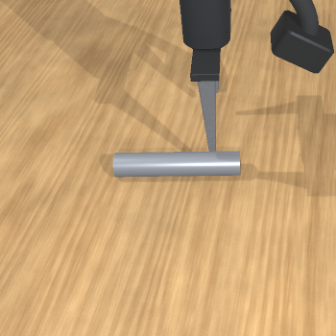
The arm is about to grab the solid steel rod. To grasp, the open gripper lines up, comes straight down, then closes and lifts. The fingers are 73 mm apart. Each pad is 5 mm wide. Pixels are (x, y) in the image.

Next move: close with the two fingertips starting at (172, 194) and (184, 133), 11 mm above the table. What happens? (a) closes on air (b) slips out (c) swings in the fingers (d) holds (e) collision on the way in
d
